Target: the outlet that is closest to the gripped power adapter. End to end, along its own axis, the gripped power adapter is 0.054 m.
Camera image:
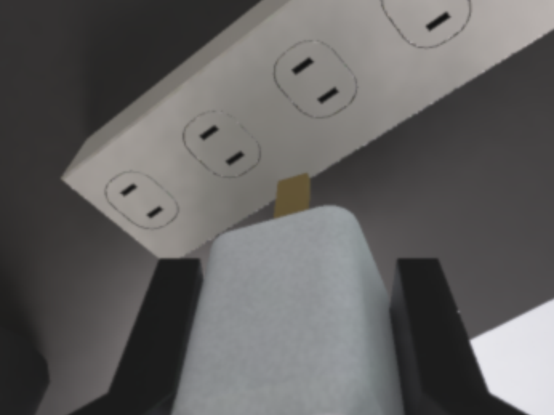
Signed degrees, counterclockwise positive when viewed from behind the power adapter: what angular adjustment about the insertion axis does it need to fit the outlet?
+18
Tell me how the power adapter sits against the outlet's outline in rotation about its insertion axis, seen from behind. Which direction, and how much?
Clockwise, 18 degrees
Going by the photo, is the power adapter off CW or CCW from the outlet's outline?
It's off 18° CW.
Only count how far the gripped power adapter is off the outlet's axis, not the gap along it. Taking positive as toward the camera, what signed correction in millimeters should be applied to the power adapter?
-5 mm
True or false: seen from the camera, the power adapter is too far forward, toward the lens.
True
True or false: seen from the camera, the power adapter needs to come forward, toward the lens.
False
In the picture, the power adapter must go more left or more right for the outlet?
More right
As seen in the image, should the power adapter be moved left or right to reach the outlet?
Right
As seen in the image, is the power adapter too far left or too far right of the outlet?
Too far left
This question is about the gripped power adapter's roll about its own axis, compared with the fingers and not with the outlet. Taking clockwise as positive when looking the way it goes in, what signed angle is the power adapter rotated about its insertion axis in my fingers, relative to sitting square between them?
-21°
